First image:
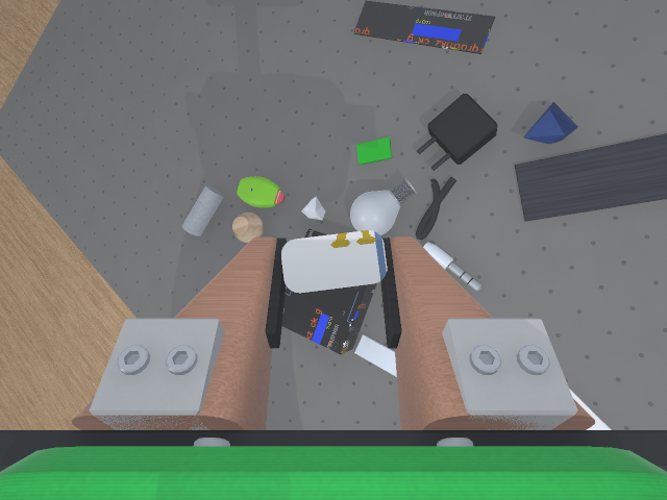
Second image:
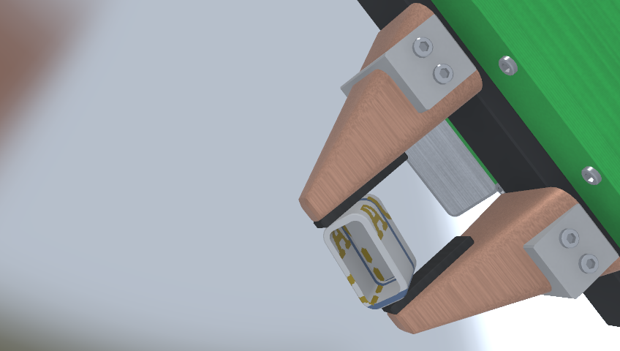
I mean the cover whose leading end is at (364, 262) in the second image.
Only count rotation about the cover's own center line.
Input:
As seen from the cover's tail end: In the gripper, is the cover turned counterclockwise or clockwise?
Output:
counterclockwise
